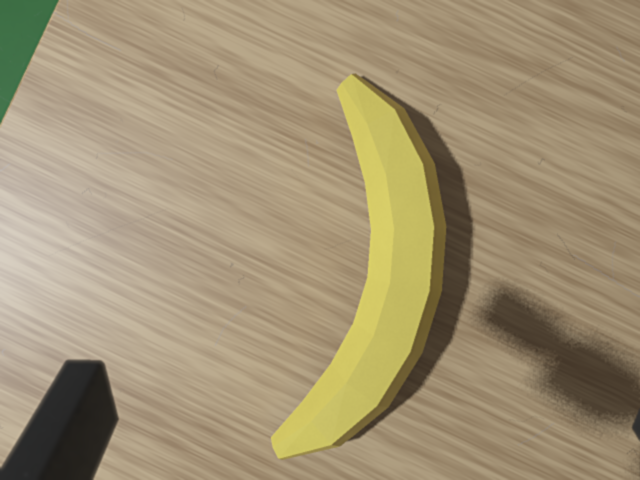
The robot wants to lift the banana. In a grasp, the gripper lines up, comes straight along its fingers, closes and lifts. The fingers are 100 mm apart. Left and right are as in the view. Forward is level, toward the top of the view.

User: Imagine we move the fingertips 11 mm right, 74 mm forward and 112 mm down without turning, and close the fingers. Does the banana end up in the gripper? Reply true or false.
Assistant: false

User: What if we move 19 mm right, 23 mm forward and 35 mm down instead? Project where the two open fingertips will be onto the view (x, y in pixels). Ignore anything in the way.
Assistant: (242, 261) and (637, 267)

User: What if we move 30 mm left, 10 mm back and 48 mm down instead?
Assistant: (75, 379) and (433, 385)

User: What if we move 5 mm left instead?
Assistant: (85, 390) and (613, 398)

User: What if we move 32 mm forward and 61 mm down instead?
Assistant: (191, 227) and (523, 231)

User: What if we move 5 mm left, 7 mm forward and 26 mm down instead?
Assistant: (133, 332) and (554, 338)

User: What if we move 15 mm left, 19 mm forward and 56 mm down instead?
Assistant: (136, 273) and (478, 277)
